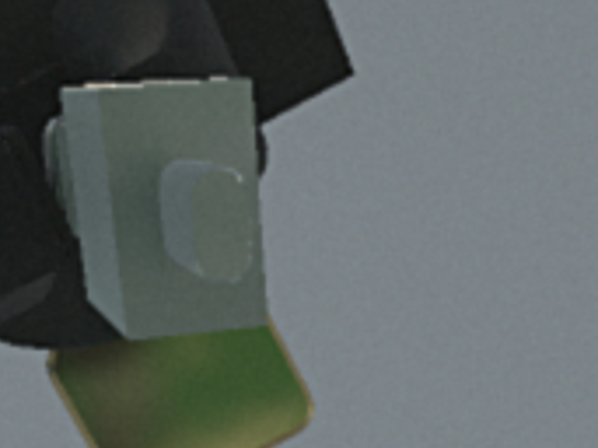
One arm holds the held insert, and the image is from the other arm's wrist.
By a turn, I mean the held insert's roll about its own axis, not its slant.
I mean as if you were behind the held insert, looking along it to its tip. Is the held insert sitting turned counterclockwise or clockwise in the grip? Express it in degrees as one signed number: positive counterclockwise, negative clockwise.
21.6

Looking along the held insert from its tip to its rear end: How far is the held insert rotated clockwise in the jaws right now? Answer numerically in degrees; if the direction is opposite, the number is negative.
21.6
